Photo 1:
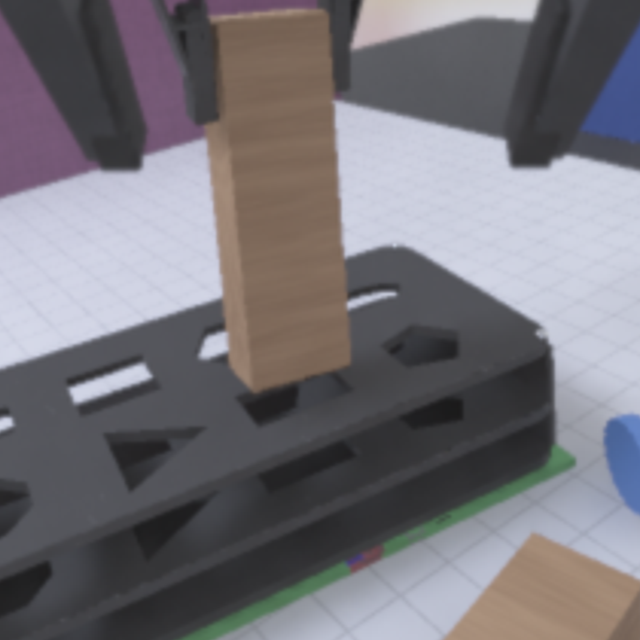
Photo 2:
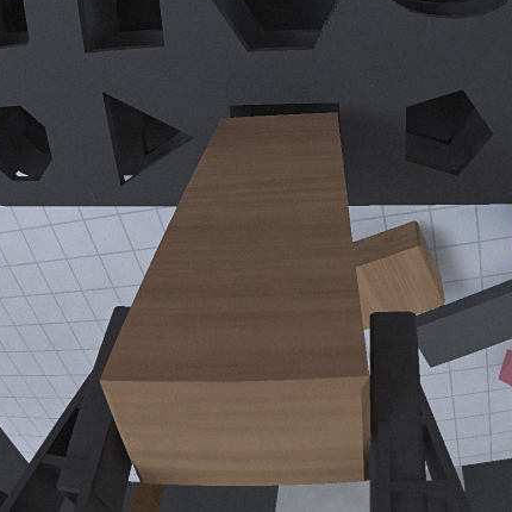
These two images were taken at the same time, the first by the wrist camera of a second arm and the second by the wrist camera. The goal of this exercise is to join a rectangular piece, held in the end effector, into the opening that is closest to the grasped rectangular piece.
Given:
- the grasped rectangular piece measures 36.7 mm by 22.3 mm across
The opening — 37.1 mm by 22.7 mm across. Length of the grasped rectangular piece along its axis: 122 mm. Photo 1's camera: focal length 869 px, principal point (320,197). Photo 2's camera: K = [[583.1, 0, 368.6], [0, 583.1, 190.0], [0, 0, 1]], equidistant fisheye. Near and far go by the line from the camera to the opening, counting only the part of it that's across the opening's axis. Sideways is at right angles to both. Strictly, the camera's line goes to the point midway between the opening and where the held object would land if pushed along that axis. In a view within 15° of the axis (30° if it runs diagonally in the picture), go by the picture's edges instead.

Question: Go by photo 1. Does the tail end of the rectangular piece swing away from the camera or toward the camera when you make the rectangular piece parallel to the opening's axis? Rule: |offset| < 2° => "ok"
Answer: Toward
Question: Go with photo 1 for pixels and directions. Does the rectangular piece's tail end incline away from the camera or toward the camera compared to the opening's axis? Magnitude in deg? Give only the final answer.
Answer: Away, 5.2°
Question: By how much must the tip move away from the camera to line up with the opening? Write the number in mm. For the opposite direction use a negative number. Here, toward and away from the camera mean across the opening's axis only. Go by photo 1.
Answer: -0.2
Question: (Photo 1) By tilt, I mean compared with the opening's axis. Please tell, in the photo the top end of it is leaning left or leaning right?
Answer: right
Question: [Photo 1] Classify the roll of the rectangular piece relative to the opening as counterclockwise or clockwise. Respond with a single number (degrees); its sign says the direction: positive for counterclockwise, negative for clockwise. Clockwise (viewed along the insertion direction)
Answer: 0.0
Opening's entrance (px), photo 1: (294,393)
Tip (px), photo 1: (290,368)
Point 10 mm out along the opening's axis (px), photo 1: (290,369)
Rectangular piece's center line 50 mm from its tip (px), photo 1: (278,232)
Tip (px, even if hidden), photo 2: (281,147)
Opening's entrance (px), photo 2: (285,135)
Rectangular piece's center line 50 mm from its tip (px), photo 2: (270,216)
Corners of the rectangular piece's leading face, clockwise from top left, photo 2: (226,120), (333,115), (335,173), (232,178)
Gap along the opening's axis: 10.2 mm
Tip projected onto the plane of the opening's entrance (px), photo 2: (285,135)
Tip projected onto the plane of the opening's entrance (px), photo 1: (294,393)
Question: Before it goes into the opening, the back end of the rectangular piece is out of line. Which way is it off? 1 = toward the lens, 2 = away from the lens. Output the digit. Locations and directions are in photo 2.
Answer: 1
